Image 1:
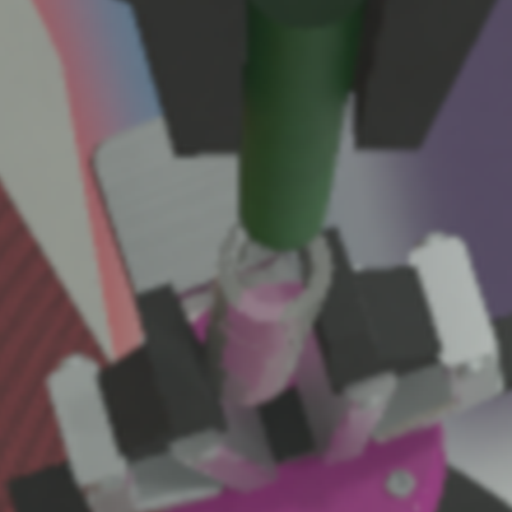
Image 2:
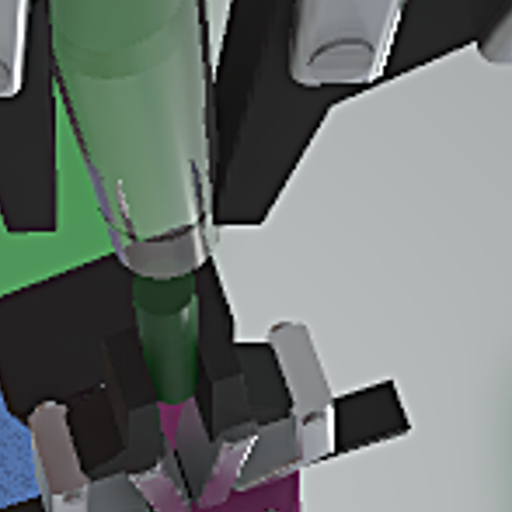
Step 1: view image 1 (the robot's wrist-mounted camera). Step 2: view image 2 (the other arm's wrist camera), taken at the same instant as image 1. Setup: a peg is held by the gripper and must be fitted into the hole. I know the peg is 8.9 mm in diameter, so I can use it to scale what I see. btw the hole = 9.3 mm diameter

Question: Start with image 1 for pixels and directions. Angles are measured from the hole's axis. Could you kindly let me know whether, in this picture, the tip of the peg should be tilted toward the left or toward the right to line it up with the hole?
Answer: The tip should be tilted toward the left.
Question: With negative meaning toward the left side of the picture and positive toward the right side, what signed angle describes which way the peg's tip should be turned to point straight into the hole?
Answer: -4°
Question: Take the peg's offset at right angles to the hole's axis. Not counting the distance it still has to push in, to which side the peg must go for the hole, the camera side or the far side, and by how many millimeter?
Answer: To the far side, 3 mm.
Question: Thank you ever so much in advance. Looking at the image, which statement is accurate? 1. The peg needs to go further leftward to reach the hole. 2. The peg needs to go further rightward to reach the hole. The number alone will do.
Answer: 2
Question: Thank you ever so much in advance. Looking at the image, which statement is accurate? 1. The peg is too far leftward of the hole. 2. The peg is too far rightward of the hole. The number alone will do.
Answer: 1
